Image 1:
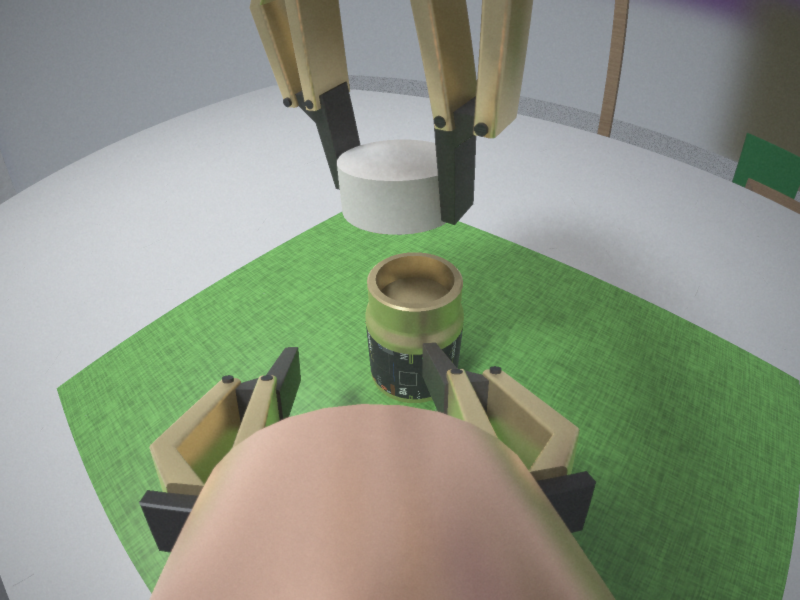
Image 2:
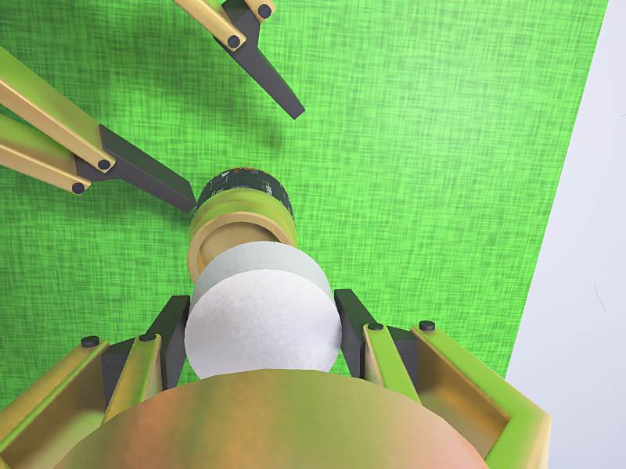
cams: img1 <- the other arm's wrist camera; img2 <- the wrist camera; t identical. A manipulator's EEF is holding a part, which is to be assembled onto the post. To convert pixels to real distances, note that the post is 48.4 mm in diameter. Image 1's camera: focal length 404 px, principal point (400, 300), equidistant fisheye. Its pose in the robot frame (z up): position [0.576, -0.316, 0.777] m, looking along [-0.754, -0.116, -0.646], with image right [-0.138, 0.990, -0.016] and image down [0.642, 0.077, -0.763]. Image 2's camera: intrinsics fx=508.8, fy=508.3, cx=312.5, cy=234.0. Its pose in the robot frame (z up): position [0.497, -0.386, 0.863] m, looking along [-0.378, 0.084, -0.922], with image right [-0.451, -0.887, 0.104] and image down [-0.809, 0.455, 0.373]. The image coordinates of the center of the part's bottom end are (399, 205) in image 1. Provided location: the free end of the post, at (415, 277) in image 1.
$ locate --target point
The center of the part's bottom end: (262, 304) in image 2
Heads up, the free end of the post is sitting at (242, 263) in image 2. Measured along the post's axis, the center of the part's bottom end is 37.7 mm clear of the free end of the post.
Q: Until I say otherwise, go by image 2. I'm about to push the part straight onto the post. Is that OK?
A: No. Move the part 8.8 mm left. Then slide it straight on.
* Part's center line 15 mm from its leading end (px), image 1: (398, 176)
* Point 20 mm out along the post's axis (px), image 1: (415, 244)
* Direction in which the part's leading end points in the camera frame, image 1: [0.03, 0.77, 0.64]
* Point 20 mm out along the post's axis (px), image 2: (240, 283)
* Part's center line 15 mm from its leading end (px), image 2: (264, 326)
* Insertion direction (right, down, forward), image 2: [-0.10, -0.37, 0.92]
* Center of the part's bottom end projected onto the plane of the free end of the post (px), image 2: (261, 262)
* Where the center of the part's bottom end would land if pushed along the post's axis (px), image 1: (401, 271)

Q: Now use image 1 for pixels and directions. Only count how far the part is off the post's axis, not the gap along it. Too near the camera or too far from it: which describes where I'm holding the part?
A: Too far from it.

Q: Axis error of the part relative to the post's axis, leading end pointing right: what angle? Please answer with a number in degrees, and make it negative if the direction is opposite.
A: 1

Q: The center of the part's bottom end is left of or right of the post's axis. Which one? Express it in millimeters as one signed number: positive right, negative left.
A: -7.1

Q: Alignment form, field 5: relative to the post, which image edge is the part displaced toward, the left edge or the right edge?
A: Left edge
